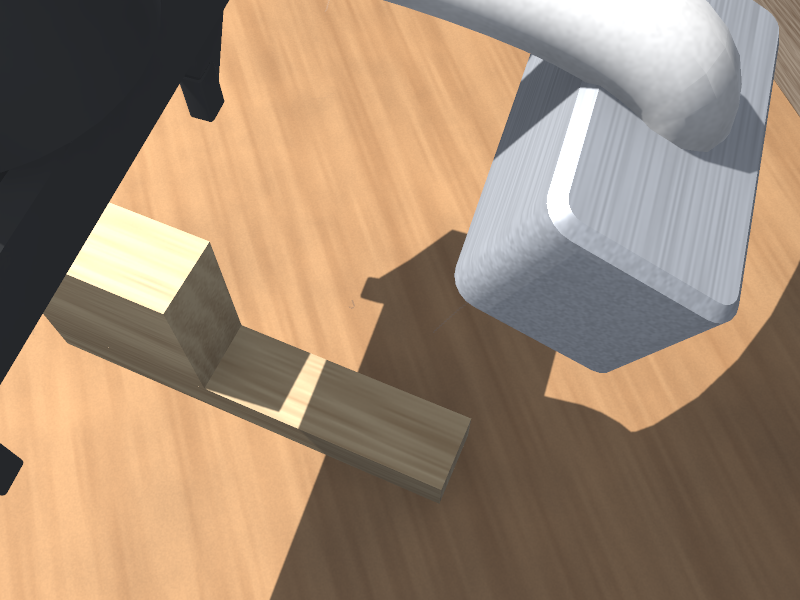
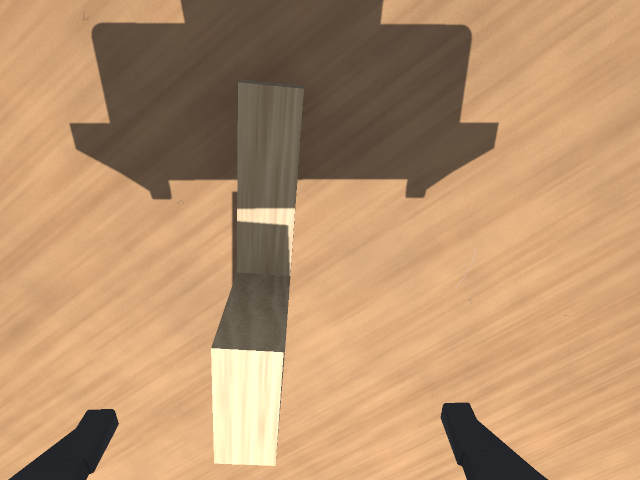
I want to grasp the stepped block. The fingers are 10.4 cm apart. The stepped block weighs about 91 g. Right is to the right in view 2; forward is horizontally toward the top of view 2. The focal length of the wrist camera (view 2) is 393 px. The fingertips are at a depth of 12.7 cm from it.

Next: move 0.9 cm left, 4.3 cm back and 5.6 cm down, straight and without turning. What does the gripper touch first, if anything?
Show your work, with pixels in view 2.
Path of the gripper's tip: (281, 413) to (273, 383)
Height above the table: 9.2 cm to 3.6 cm
Nothing is in the way.
Answer: Nothing

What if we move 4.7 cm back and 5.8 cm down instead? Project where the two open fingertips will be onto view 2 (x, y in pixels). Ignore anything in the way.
(189, 388) and (394, 384)

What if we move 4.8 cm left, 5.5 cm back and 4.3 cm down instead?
(81, 427) and (300, 422)

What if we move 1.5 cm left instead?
(70, 417) and (395, 411)

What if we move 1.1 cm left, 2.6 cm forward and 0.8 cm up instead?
(44, 372) and (422, 366)

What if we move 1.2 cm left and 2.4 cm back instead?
(98, 468) and (398, 461)

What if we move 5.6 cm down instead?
(172, 313) and (403, 310)

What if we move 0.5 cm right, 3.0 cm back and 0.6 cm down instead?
(157, 460) and (439, 454)

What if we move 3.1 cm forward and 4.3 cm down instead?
(150, 267) and (417, 264)
